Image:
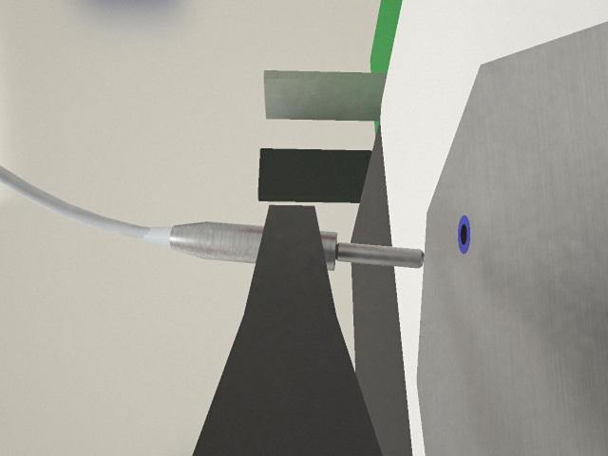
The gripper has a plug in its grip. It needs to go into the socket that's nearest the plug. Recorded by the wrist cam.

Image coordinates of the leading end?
(423, 259)
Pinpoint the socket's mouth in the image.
(463, 234)
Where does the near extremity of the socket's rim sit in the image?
(467, 234)
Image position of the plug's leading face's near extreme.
(423, 259)
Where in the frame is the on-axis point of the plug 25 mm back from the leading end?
(302, 248)
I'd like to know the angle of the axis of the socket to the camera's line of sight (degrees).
72.2°
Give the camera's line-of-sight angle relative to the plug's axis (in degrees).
83.0°
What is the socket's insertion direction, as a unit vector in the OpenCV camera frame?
[1.00, 0.02, 0.02]
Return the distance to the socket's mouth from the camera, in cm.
11.6 cm
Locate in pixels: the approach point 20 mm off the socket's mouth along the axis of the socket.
(367, 233)
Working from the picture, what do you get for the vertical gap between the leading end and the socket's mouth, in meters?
0.0084 m
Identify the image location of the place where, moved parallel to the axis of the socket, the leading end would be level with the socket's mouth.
(463, 259)
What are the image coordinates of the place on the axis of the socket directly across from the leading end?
(423, 233)
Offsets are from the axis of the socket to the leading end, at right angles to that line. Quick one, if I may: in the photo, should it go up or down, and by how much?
Up, 5.2 mm
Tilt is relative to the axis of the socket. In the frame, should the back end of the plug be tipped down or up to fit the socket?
down
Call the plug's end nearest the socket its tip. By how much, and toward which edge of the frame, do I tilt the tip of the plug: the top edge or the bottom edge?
4.0° toward the top edge
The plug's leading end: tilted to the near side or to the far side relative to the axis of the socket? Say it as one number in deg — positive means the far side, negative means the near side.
-6.9
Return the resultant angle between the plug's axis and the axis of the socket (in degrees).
8.0°
